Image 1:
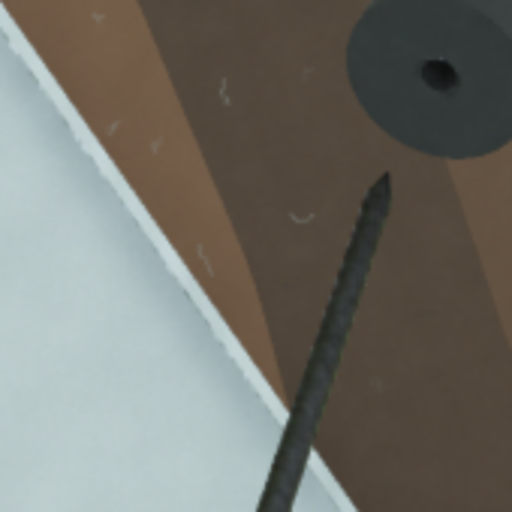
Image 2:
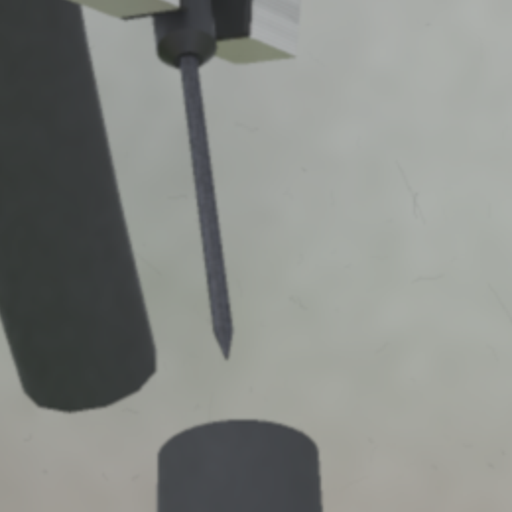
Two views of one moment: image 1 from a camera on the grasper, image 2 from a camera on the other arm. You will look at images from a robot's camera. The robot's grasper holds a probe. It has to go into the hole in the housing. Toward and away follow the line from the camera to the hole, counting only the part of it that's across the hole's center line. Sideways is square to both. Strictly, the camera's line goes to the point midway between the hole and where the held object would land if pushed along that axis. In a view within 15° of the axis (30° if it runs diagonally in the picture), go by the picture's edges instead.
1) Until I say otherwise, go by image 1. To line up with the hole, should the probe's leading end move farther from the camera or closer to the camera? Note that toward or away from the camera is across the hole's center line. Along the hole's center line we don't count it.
closer
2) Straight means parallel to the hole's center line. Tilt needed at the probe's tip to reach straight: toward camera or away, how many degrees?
Toward, 4°
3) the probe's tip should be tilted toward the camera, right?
yes
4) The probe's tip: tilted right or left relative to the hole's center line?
left
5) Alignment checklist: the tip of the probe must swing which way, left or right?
right
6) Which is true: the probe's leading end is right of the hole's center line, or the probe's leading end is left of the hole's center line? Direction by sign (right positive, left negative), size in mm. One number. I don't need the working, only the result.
0
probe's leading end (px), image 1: (387, 173)
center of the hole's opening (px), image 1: (437, 78)
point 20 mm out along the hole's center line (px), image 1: (342, 234)
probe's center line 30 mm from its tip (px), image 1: (287, 469)
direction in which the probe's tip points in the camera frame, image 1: [0.21, -0.58, 0.79]
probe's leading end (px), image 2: (227, 359)
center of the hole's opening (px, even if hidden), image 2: (238, 458)
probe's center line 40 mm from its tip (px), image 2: (184, 32)
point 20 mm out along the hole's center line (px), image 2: (233, 281)
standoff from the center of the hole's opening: 11 mm
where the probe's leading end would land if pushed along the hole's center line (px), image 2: (229, 461)
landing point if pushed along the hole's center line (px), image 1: (437, 89)
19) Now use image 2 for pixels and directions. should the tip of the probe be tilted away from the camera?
no
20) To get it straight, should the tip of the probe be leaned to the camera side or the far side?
Lean it 7° to the camera side.
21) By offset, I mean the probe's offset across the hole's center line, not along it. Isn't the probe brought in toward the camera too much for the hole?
No
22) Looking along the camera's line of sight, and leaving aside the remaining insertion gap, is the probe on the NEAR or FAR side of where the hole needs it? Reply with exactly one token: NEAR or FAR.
FAR
